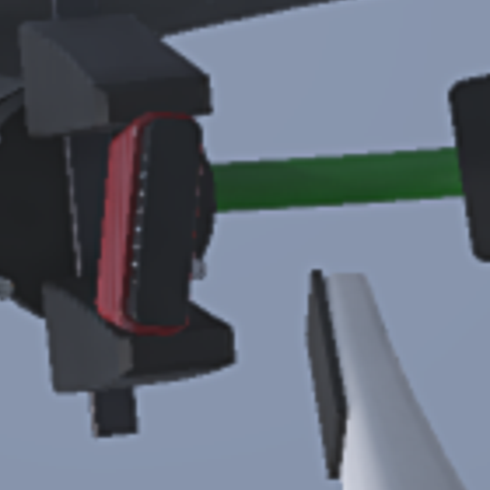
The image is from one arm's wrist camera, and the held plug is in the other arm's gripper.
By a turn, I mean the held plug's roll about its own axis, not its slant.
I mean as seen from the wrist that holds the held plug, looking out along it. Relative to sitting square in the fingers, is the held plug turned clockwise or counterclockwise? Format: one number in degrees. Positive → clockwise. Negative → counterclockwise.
-11
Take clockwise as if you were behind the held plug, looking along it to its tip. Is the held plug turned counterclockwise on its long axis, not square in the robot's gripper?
yes
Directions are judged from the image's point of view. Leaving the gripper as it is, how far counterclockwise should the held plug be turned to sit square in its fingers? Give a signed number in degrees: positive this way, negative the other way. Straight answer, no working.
+11
